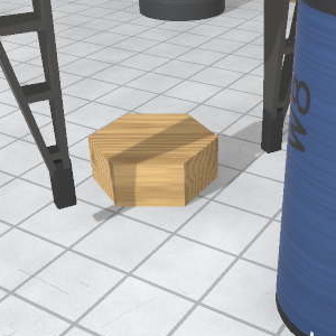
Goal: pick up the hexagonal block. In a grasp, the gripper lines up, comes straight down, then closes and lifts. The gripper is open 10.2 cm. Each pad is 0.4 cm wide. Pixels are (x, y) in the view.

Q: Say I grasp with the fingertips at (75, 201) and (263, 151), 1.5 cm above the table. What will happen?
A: It slips out as the fingers close.
